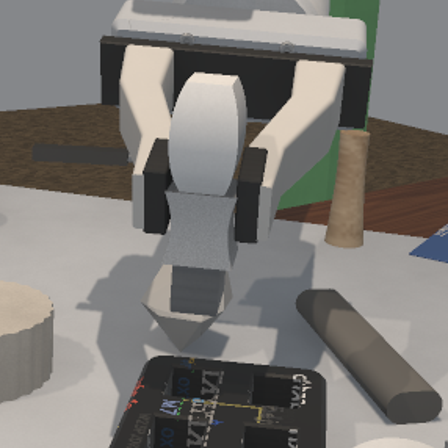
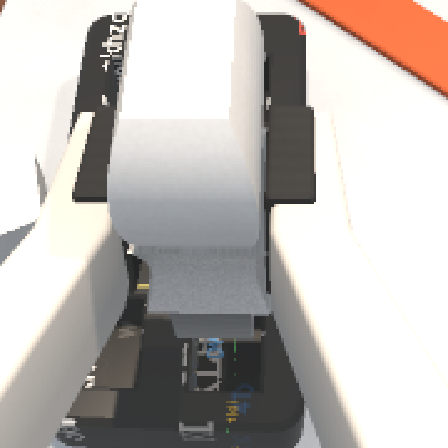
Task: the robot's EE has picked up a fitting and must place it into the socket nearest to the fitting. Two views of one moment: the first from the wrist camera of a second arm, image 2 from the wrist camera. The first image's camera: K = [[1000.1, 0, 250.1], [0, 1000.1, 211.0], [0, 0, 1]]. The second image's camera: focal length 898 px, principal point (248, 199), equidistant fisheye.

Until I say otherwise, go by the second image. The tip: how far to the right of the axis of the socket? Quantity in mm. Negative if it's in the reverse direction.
-0.1

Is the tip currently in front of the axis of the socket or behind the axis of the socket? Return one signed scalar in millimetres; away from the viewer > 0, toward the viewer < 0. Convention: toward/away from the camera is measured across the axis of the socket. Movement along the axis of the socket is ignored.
+0.3

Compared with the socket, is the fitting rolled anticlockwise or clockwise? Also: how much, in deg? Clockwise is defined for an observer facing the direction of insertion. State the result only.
0°
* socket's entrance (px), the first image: (192, 381)
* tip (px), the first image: (197, 302)
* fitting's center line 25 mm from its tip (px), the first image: (203, 219)
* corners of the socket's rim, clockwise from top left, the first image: (173, 364), (219, 369), (212, 399), (162, 394)
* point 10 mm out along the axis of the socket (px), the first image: (193, 350)
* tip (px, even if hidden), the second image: (217, 290)
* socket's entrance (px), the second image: (226, 343)
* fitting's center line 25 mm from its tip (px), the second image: (206, 222)
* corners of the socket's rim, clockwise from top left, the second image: (194, 297), (262, 299), (260, 391), (188, 389)
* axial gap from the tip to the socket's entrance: 24.9 mm
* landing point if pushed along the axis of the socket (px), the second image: (225, 342)
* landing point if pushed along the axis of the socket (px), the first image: (192, 381)

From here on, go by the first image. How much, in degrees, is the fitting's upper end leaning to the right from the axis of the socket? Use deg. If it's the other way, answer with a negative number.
0

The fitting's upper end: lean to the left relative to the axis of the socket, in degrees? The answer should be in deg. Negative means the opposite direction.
0

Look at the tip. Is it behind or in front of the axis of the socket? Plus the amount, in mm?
in front, 0.3 mm

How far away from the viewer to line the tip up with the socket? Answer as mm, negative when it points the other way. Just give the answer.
+0.3
